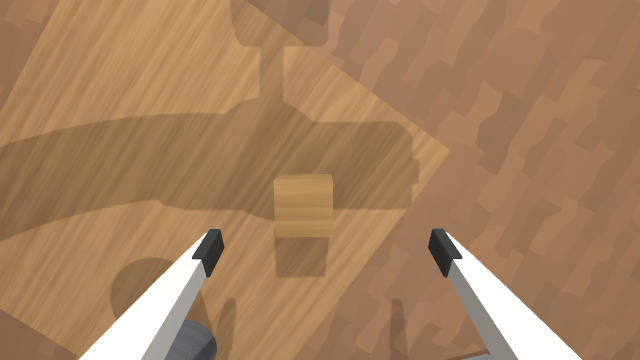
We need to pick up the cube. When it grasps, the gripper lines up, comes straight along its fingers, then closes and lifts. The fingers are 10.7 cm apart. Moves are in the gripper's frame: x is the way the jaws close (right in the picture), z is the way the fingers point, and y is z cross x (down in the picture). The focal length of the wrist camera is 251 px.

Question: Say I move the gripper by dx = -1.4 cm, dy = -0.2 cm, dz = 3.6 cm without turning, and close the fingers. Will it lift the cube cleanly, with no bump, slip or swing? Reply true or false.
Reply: true

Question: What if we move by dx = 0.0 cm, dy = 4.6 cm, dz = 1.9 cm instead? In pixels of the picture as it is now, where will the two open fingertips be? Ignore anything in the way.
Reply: (245, 273) and (405, 273)

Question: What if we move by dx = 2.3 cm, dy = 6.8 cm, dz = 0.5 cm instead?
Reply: (279, 315) and (442, 316)

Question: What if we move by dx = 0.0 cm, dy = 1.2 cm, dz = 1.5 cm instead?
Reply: (235, 237) and (416, 237)

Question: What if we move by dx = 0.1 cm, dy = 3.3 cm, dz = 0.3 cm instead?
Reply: (237, 280) and (419, 280)

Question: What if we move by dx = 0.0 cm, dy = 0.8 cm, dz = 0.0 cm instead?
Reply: (225, 249) and (426, 249)

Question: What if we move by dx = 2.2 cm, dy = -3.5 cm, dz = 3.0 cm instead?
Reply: (268, 154) and (459, 153)

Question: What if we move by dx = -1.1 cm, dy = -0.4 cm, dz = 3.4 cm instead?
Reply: (223, 198) and (393, 197)

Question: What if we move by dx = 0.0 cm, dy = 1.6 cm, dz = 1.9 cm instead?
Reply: (238, 239) and (412, 238)
